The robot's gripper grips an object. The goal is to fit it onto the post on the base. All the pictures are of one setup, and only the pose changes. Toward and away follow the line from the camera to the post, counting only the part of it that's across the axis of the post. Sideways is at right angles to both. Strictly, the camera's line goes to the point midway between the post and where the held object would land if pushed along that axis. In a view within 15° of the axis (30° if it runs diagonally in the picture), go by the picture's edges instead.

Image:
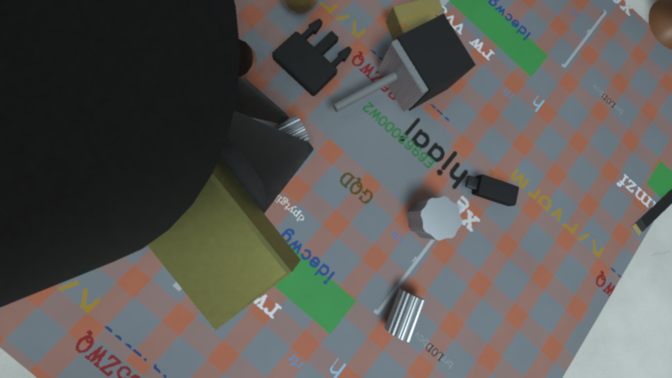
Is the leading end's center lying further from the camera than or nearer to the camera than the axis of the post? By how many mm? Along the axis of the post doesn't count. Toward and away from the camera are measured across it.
3.0 mm nearer
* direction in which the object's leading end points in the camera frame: [0.86, -0.48, 0.17]

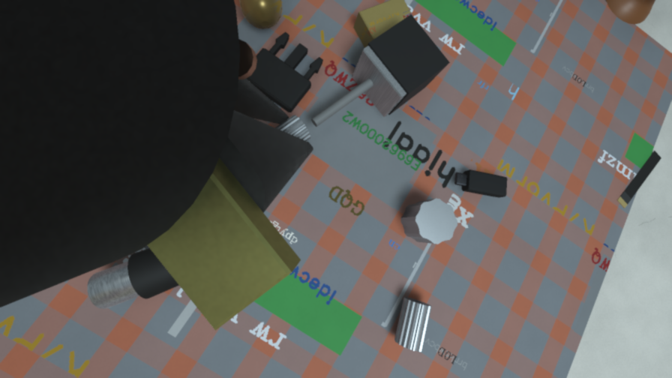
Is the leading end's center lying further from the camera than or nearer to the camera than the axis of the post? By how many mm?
1.1 mm further
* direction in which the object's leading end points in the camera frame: [0.76, -0.61, 0.22]

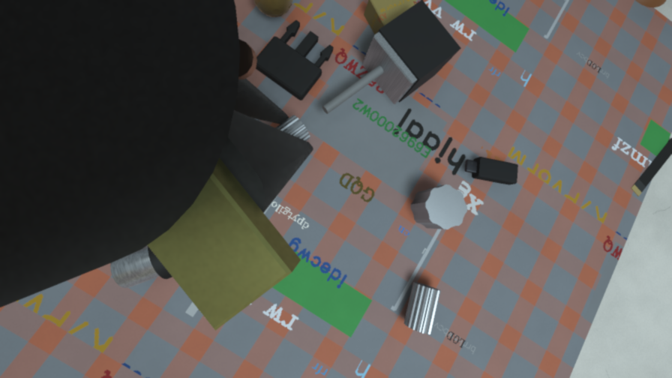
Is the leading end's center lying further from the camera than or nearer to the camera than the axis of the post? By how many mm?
0.0 mm
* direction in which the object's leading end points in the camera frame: [0.77, -0.61, 0.19]

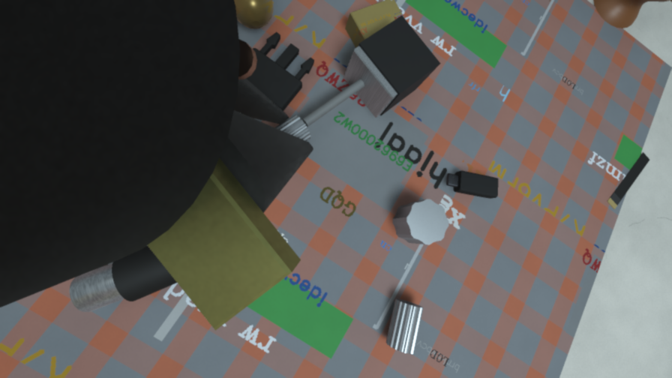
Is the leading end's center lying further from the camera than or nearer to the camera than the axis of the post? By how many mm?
0.7 mm further
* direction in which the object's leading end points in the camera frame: [0.76, -0.59, 0.26]

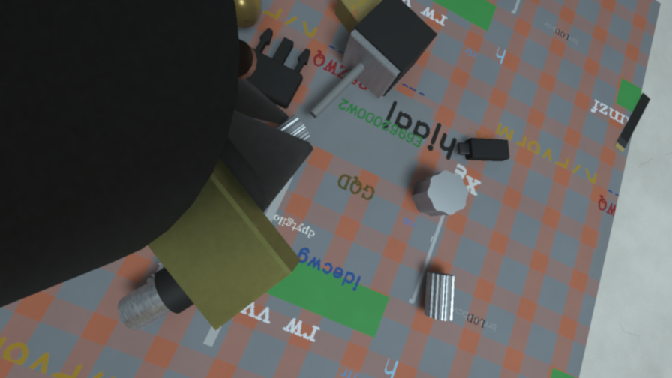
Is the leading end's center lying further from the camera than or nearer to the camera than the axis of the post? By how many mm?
1.4 mm further
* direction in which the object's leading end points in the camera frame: [0.77, -0.61, 0.19]

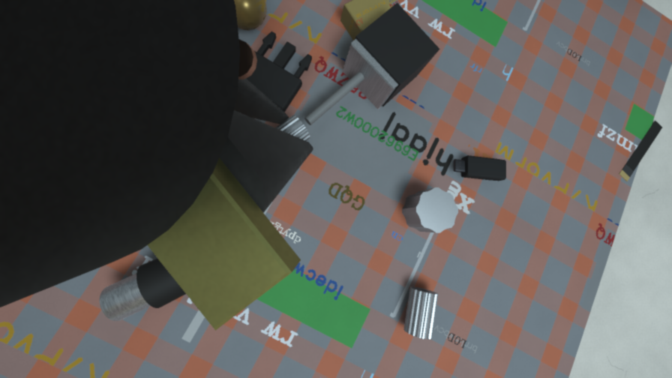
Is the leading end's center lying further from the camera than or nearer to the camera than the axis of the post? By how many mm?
0.1 mm further
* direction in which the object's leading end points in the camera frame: [0.77, -0.61, 0.19]

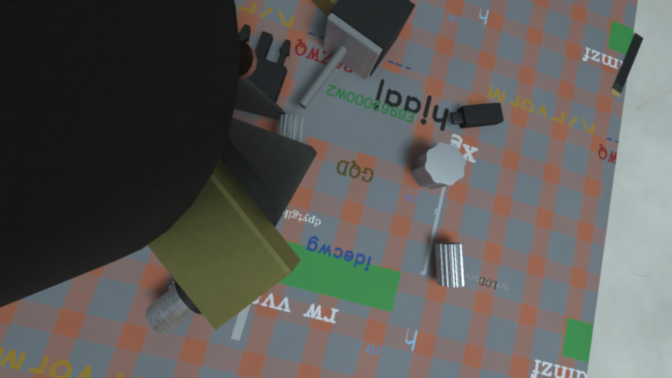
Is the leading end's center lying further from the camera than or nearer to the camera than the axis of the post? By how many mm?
0.1 mm nearer
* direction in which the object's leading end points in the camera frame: [0.08, -0.99, 0.10]

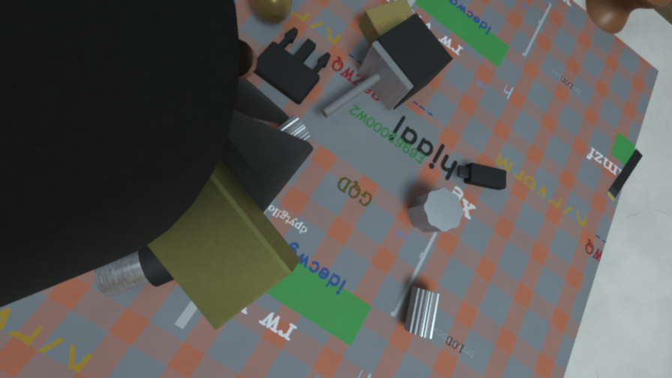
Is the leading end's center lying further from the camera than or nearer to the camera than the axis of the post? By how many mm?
0.4 mm further
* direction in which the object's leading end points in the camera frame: [0.77, -0.61, 0.19]
